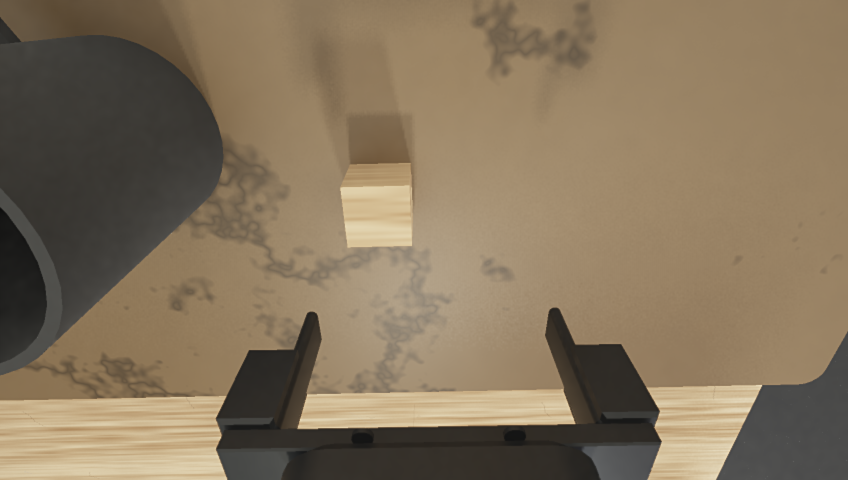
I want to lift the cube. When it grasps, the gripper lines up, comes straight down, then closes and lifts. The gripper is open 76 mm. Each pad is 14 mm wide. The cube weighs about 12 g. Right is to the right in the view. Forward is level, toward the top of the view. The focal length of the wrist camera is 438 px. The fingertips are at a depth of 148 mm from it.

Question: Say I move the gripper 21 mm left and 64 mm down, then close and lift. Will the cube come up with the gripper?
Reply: Yes.

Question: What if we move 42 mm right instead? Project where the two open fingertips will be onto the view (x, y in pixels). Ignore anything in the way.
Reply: (444, 325) and (669, 321)

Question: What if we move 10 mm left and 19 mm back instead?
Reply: (298, 367) and (510, 363)

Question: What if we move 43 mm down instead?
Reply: (340, 259) and (520, 256)

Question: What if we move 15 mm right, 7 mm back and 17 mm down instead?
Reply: (370, 311) and (570, 308)

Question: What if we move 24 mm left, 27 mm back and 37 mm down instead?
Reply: (289, 319) and (462, 316)

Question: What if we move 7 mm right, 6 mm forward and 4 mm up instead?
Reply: (338, 320) and (573, 316)
